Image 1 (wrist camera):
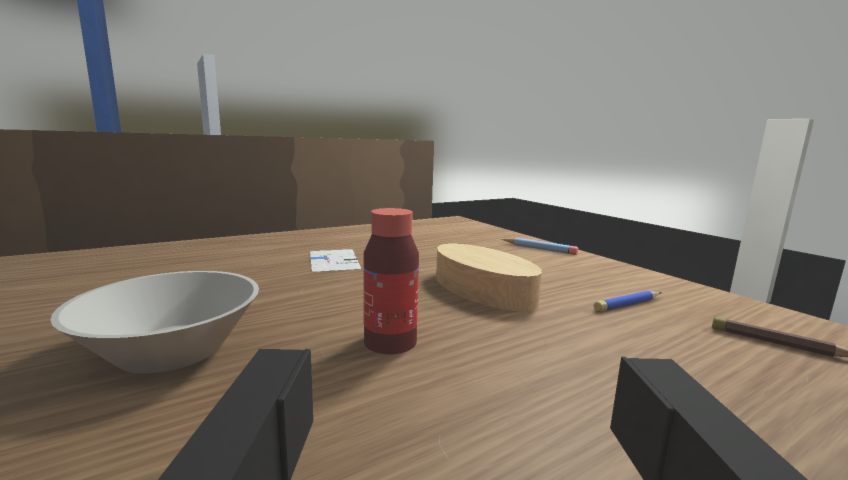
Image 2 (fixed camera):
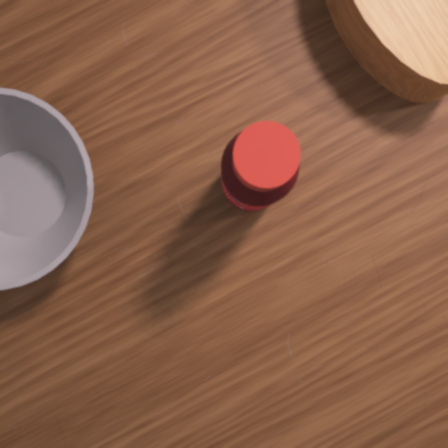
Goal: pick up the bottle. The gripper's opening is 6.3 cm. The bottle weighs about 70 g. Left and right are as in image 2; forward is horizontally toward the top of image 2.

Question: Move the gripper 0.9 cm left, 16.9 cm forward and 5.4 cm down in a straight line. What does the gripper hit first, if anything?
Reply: Nothing
